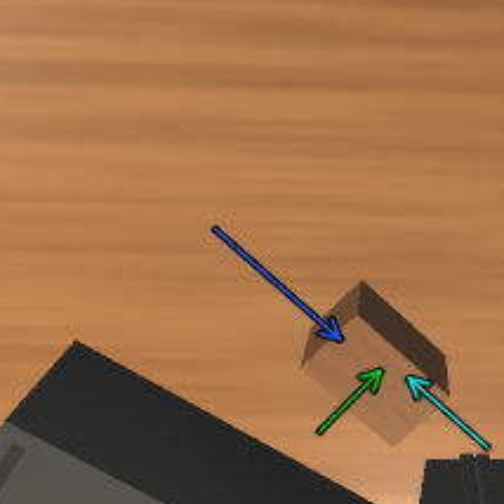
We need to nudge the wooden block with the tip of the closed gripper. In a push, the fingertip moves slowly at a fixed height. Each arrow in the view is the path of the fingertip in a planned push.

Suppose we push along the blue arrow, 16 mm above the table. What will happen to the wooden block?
It slides along with almost no turn.
